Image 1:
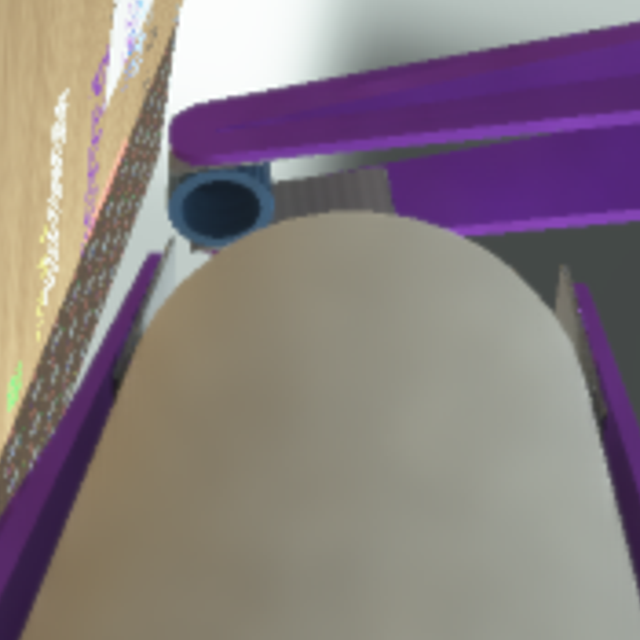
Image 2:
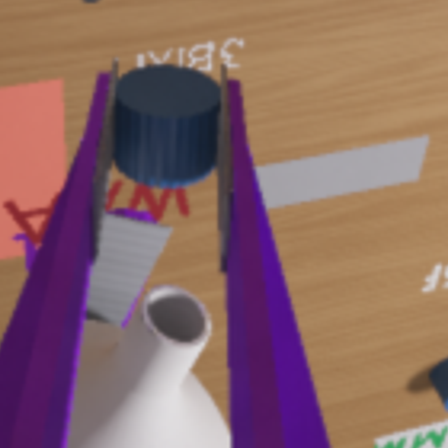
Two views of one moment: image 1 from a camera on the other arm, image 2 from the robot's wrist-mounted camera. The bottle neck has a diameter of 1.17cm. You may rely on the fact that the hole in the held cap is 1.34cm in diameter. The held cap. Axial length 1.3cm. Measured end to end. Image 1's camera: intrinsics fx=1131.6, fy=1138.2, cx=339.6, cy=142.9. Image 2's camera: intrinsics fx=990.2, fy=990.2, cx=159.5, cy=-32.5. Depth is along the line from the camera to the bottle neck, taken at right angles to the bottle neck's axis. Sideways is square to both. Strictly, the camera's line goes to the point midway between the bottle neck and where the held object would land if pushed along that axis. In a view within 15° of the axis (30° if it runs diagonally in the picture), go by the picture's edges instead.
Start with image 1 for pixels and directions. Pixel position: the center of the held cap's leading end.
(220, 209)
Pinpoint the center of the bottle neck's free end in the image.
(366, 261)
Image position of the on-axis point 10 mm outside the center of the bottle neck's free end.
(368, 233)
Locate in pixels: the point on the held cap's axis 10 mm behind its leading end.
(219, 170)
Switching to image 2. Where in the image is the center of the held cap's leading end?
(164, 157)
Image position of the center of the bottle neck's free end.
(176, 315)
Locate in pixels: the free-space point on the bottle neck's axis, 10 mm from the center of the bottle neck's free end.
(200, 273)
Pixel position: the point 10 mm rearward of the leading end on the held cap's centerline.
(167, 106)
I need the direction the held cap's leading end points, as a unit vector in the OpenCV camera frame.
[-0.05, 0.92, 0.39]
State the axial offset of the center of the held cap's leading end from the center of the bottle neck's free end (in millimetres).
8.6
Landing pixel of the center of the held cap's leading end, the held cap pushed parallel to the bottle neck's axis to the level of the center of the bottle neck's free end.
(146, 192)
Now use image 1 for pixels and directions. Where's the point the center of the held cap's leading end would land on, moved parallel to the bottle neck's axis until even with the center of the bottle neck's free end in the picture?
(212, 233)
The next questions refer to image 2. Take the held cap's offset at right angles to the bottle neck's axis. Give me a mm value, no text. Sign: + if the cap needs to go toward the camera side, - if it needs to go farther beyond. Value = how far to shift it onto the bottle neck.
21.3
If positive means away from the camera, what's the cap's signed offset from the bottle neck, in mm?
+21.3 mm
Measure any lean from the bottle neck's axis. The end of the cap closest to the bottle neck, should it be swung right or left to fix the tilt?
It should be swung left.
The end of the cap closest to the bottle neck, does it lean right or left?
It leans right.
